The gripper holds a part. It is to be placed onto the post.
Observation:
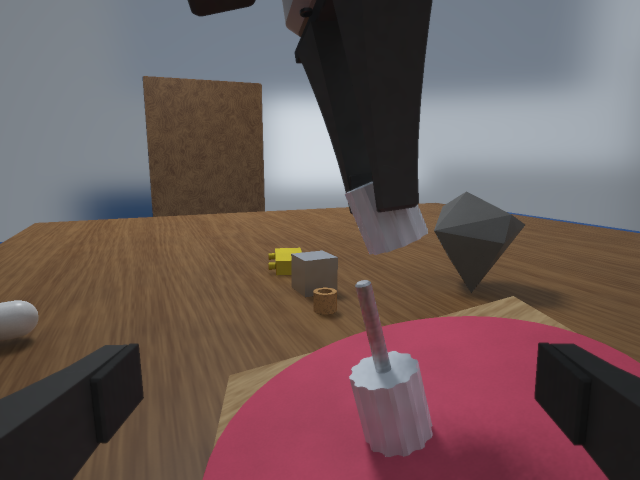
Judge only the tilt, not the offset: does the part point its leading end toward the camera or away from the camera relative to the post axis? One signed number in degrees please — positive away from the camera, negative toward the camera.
-4
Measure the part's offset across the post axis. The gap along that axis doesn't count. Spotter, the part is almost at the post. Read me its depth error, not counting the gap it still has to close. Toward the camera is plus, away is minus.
-25.6 mm
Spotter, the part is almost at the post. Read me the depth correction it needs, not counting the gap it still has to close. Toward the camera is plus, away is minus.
+25.6 mm
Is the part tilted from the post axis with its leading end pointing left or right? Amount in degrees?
9 degrees right
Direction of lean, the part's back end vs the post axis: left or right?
left
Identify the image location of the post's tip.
(362, 282)
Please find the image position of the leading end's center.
(398, 242)
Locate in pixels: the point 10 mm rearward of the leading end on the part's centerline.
(388, 216)
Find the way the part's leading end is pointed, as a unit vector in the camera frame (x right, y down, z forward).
[0.39, 0.92, 0.10]
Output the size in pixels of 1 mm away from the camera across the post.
1.1
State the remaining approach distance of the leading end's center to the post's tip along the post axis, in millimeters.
3.3 mm
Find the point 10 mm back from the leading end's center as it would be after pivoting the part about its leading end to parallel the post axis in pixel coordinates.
(392, 215)
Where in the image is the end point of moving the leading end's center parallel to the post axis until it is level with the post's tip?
(400, 250)
